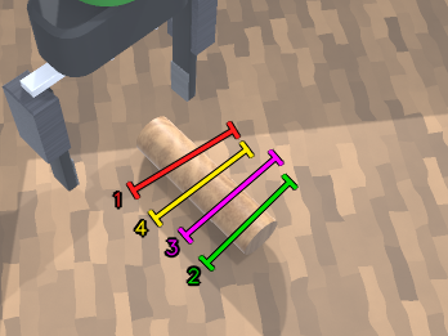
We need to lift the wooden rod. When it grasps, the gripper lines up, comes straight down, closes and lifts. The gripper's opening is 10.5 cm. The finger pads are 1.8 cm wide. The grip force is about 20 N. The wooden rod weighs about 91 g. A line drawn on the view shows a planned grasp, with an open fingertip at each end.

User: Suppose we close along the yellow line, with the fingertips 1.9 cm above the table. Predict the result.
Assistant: It's held firmly, and lifts cleanly.
